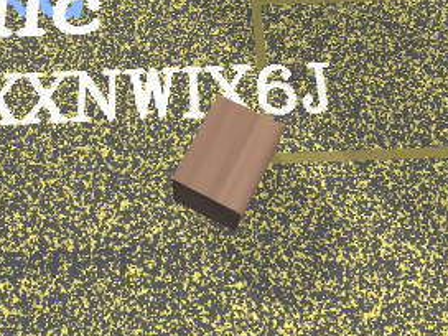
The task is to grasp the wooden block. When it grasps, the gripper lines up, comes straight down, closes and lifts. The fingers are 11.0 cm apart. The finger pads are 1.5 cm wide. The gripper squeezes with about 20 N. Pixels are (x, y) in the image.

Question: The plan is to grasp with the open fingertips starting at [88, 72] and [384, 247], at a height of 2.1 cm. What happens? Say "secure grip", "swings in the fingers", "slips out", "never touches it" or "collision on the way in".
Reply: secure grip
